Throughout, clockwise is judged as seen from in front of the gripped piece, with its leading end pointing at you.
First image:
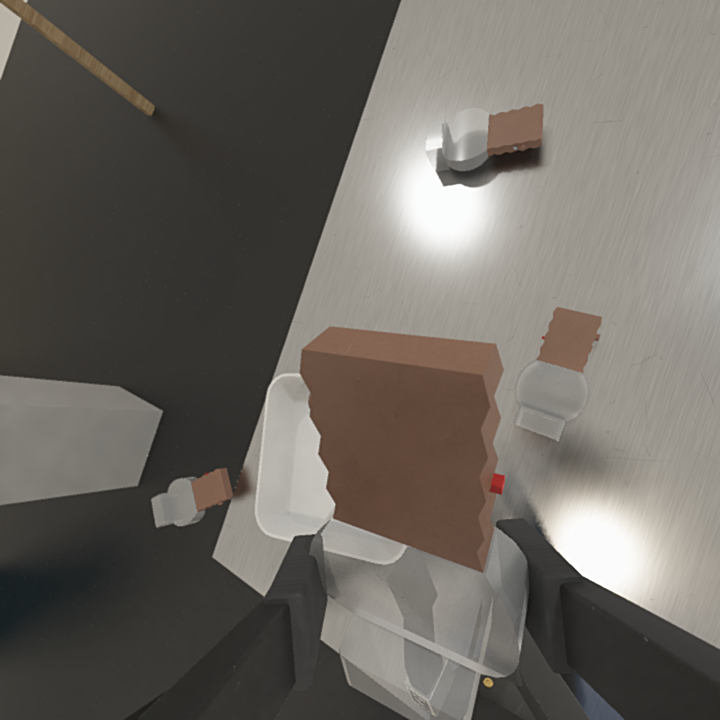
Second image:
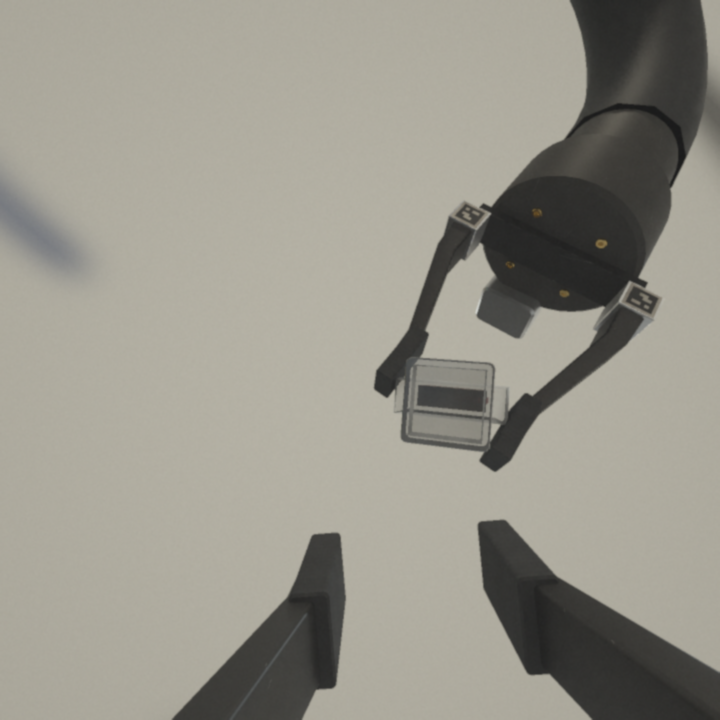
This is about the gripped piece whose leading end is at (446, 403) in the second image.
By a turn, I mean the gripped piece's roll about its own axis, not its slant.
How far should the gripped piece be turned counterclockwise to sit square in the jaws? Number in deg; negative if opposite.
-28

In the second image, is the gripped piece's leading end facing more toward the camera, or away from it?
Toward

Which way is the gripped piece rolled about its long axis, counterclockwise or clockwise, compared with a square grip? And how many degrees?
28° counterclockwise
